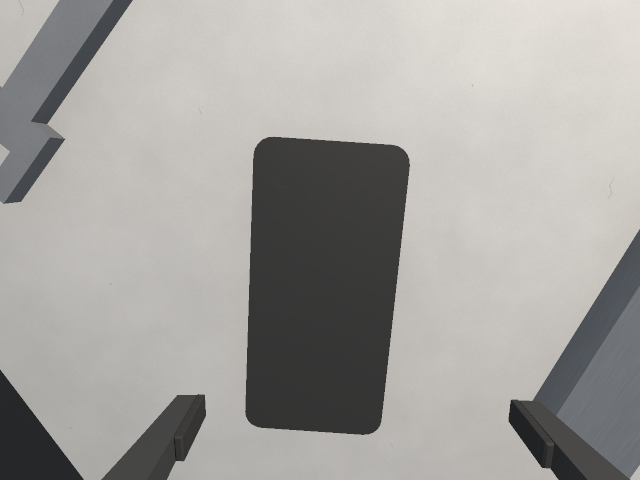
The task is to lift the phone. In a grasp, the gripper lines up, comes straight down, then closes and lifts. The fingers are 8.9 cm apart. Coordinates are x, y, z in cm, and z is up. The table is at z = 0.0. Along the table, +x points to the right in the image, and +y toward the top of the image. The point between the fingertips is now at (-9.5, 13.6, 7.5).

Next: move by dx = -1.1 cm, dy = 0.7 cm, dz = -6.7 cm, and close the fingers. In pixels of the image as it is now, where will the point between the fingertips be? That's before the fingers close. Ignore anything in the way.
(321, 301)

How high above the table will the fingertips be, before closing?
0.7 cm

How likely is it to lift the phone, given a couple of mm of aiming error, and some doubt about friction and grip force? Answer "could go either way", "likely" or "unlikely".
could go either way

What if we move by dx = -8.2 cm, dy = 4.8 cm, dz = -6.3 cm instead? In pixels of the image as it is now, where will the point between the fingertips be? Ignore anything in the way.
(159, 216)

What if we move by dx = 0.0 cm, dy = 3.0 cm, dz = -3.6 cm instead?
(350, 273)

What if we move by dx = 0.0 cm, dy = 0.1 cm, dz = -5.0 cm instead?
(347, 330)

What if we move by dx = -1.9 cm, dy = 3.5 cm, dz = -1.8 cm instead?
(295, 275)
